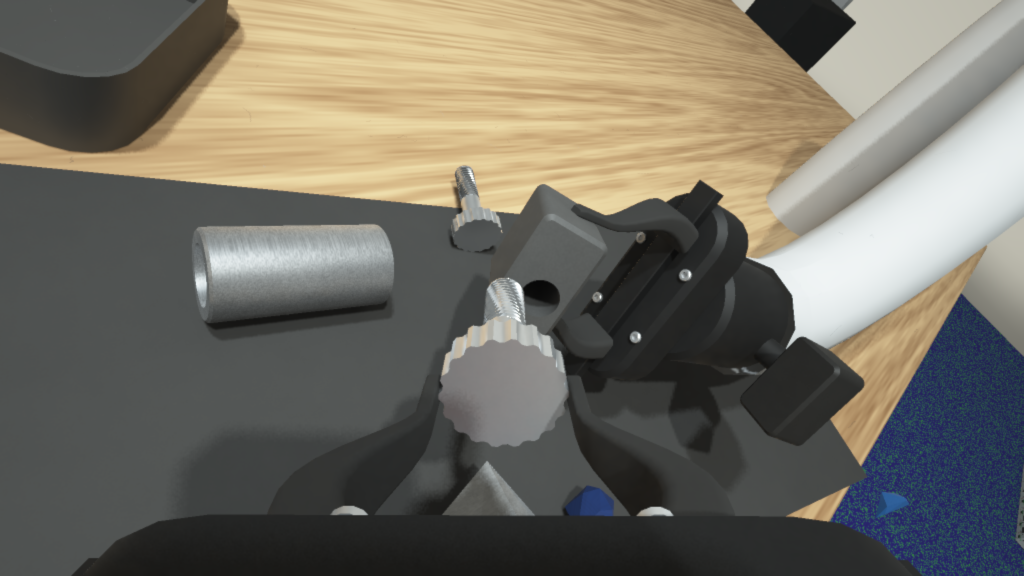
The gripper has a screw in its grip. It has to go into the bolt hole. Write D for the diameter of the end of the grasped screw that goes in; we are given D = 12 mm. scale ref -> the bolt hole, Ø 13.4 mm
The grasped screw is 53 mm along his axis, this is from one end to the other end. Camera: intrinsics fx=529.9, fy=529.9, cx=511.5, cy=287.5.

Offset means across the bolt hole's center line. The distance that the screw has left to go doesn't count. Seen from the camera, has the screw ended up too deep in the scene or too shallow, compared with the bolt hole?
Too shallow

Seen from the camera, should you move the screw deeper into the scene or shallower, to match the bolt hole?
Deeper

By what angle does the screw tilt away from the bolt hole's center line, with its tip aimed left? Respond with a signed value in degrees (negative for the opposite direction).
0

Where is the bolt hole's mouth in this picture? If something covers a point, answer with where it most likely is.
(539, 298)

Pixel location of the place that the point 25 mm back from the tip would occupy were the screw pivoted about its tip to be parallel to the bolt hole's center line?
(504, 333)

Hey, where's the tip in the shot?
(504, 294)

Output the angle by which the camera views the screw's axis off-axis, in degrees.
25 degrees

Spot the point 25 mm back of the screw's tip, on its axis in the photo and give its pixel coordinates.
(504, 333)

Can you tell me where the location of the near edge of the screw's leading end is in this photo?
(503, 277)

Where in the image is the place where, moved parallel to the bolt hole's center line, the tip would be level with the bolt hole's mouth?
(504, 286)

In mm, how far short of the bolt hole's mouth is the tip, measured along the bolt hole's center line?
6.4 mm

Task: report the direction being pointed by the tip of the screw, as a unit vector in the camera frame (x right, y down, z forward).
[-0.01, -0.41, 0.91]

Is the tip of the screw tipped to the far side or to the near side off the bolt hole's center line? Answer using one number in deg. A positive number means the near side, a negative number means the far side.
0

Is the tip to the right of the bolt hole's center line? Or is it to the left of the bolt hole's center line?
Left

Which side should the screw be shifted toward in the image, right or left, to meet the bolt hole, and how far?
Right, 11.0 mm

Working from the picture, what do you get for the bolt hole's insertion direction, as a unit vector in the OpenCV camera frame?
[-0.01, -0.41, 0.91]
